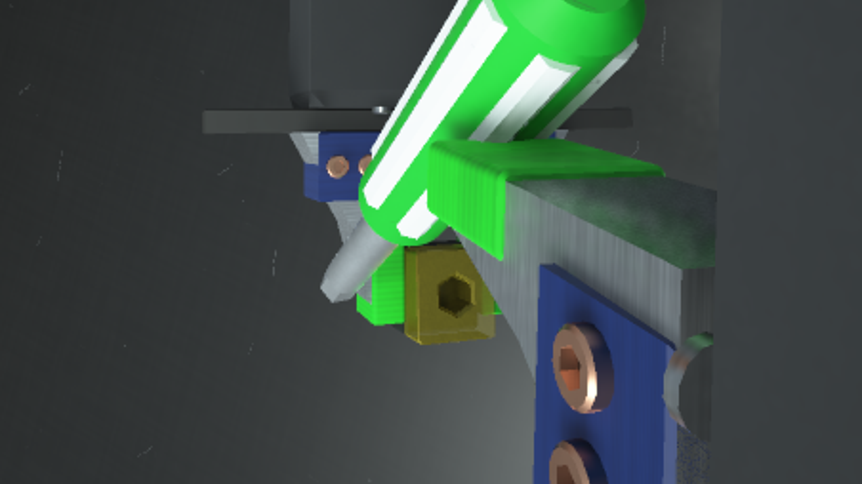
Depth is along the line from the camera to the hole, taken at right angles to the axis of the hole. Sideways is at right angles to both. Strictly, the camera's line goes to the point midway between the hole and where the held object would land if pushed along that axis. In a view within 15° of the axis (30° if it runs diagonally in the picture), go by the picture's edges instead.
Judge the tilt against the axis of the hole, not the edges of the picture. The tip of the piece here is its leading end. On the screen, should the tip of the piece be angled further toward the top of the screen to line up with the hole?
Yes
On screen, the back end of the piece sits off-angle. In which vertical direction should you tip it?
Down
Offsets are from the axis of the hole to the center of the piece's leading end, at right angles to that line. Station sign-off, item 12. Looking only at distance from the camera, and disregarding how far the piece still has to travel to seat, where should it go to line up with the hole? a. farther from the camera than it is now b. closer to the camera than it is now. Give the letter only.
a
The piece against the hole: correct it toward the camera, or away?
away
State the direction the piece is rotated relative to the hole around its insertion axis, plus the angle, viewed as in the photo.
clockwise, 24.0°
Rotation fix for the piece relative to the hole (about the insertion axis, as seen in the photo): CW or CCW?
CCW
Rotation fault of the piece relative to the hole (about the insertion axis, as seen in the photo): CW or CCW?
CW
